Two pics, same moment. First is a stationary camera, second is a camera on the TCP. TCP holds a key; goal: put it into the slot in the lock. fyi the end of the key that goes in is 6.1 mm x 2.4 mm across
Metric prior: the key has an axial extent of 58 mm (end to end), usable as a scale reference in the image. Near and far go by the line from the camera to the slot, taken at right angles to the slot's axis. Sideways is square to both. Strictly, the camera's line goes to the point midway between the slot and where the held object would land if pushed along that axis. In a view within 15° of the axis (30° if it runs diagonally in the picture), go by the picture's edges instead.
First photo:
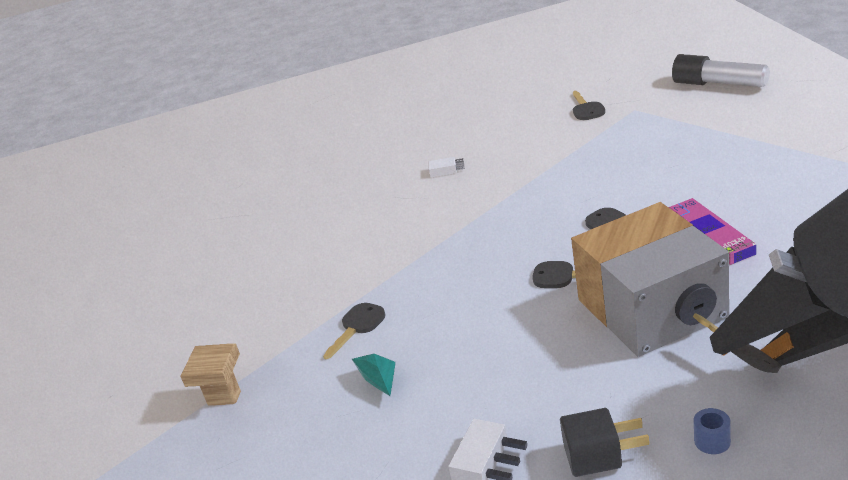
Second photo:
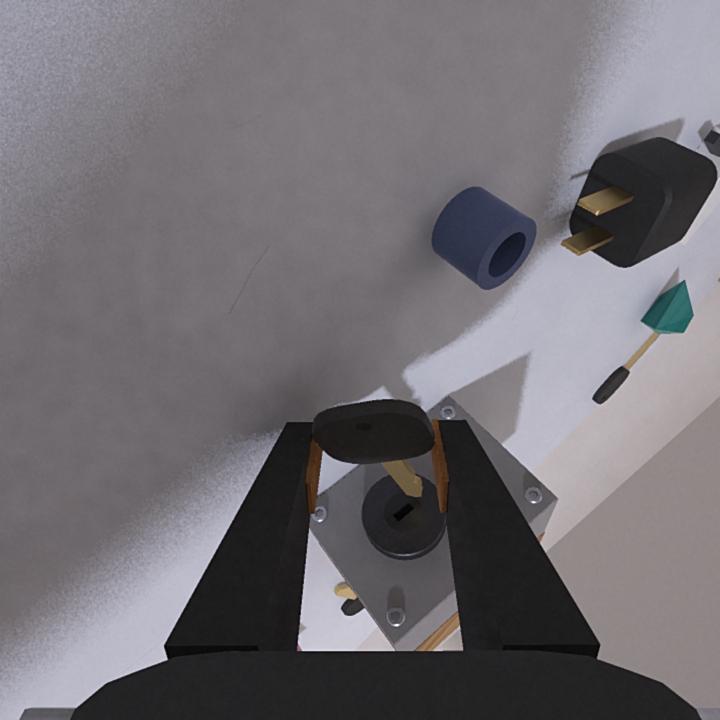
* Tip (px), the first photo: (694,315)
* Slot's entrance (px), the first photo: (698,306)
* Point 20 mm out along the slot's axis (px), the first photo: (719,324)
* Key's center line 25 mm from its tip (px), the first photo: (726,337)
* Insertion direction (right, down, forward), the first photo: [-0.38, -0.45, 0.81]
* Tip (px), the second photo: (418,492)
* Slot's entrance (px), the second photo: (403,511)
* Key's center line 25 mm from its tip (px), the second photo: (396,463)
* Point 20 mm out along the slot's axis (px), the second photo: (397,488)
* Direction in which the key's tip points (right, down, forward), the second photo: [0.32, 0.51, 0.80]
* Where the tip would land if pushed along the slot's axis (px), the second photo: (419,498)
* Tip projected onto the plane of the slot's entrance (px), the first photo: (689,310)

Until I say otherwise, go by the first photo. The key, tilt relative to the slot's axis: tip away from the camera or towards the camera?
Towards

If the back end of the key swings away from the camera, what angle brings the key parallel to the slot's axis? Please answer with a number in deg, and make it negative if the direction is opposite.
-10

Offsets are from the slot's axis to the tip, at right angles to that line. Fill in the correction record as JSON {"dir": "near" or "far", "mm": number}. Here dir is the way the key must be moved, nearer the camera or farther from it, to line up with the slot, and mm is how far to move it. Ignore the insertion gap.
{"dir": "far", "mm": 3.8}

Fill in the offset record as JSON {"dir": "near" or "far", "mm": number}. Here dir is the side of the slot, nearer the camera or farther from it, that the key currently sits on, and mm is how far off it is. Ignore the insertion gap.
{"dir": "near", "mm": 3.8}

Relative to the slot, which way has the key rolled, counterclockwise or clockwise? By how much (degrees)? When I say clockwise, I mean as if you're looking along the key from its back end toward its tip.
37 deg clockwise

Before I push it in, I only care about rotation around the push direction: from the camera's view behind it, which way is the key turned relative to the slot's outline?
Clockwise
